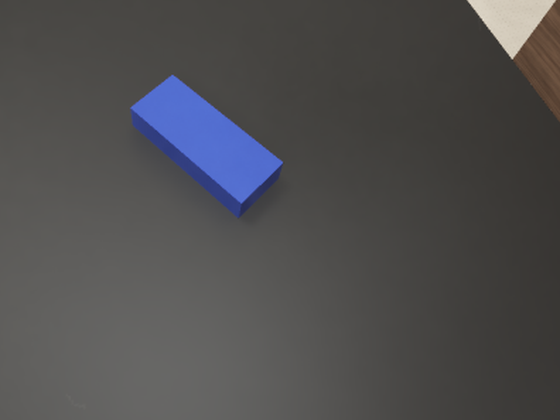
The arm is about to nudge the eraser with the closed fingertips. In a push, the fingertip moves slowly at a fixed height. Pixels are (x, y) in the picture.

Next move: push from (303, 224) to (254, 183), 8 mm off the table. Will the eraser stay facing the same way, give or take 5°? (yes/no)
yes
